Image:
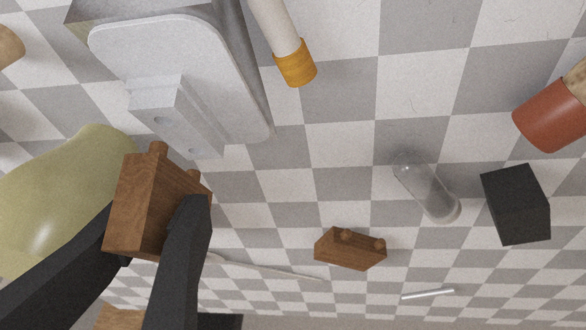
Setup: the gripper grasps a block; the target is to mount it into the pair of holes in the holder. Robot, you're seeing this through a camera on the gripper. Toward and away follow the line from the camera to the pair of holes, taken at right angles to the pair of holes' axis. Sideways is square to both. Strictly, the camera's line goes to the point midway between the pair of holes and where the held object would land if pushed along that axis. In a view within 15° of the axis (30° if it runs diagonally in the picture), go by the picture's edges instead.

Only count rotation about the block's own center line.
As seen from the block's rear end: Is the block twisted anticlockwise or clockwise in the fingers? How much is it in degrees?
10 degrees anticlockwise
